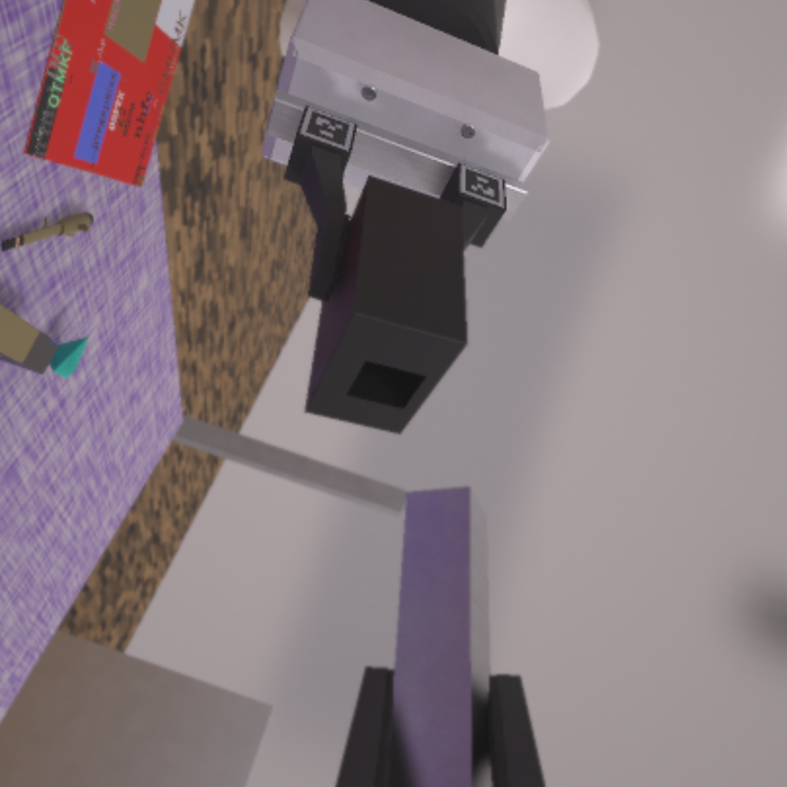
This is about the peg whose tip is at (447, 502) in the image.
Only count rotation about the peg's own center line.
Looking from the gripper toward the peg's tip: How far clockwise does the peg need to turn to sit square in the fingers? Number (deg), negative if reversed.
+17

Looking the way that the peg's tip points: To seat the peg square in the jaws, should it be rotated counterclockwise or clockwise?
Clockwise

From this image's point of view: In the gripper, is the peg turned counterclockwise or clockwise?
Counterclockwise
